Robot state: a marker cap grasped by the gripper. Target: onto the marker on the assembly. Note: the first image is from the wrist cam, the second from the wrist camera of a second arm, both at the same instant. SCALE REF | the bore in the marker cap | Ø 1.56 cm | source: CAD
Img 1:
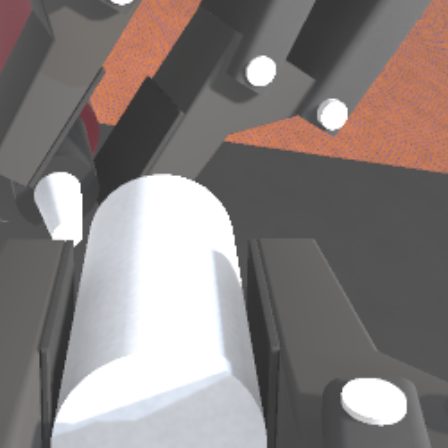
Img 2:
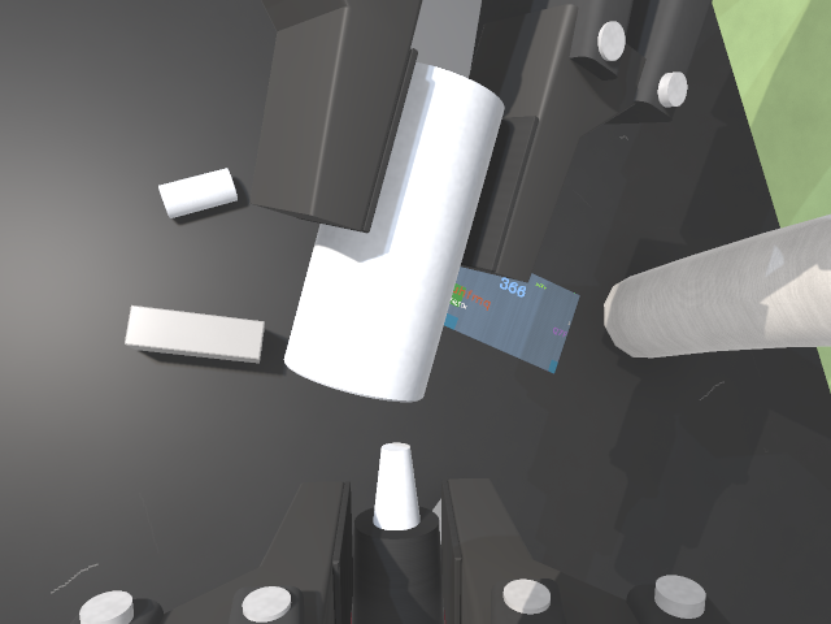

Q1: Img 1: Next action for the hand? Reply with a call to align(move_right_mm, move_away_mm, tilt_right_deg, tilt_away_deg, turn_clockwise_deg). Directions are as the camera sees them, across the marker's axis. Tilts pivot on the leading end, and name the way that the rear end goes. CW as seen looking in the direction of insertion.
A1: align(-11.5, 3.1, 11, 12, 0)
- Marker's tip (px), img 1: (67, 235)
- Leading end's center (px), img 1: (161, 241)
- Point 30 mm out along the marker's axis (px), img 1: (105, 394)
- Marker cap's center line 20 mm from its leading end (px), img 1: (160, 329)
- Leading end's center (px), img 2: (354, 379)
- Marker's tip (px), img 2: (395, 446)
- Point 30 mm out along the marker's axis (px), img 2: (393, 242)
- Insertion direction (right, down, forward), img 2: [0.01, 1.00, 0.08]
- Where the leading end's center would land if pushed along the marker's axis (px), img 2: (355, 472)
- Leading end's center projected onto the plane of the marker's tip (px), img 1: (140, 190)
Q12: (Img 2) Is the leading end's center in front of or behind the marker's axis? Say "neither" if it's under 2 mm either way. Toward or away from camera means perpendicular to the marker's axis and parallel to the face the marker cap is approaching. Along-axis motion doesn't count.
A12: In front
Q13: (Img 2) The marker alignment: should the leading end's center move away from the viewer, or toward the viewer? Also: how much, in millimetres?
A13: Away, 11 mm
